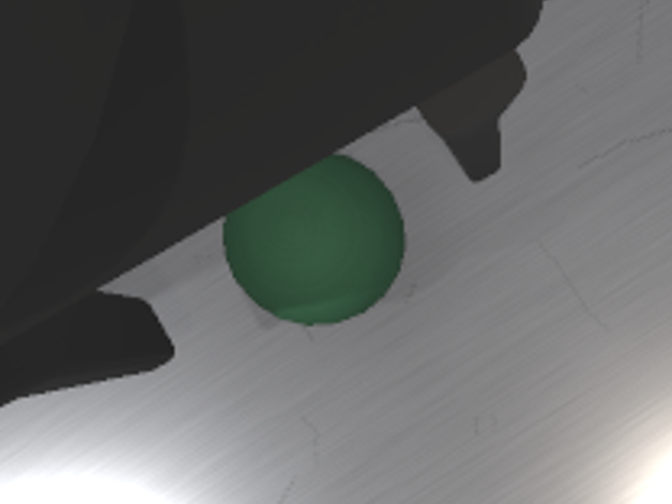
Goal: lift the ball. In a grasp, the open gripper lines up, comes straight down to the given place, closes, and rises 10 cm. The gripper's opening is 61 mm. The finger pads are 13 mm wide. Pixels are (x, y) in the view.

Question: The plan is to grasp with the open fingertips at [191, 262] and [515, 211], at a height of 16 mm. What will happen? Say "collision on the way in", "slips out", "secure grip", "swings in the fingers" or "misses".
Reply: secure grip
